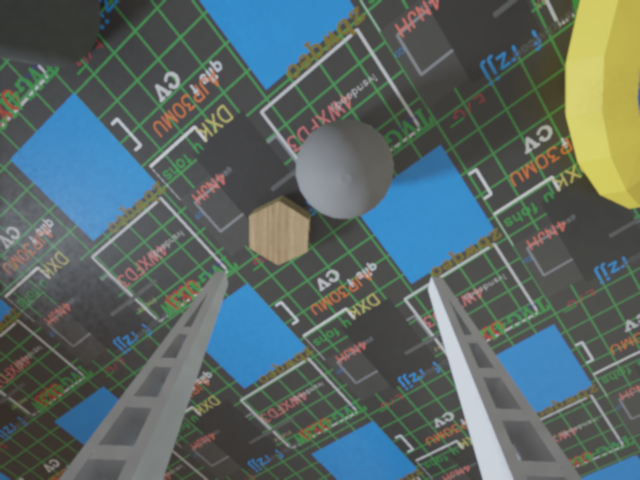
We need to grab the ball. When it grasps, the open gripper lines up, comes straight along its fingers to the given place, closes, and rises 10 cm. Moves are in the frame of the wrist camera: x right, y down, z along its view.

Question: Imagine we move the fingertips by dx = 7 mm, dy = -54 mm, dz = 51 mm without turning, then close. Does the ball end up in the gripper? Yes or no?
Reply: Yes
